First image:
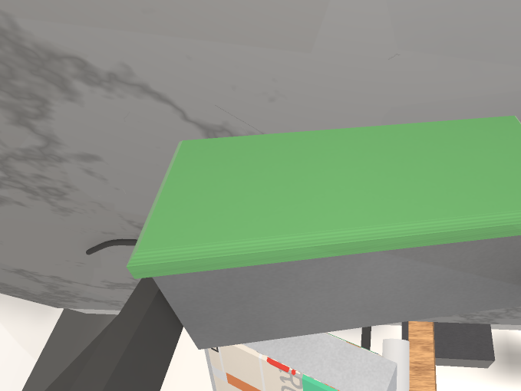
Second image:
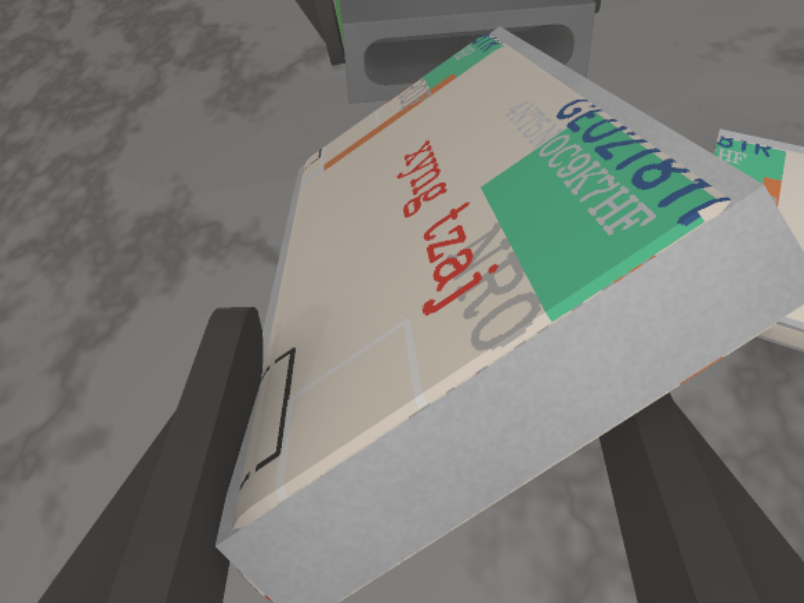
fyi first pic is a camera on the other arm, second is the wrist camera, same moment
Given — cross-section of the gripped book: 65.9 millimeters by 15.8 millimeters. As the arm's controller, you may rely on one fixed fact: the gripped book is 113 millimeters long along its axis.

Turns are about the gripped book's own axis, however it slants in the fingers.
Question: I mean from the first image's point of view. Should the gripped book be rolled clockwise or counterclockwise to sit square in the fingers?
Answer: Counterclockwise
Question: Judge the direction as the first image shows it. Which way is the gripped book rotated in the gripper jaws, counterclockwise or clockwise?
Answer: Clockwise
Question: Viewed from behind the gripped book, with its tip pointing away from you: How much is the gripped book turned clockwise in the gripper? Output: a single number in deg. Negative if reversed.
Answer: -33
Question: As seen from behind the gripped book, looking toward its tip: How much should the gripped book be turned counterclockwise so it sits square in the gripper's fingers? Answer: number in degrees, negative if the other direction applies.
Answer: -33
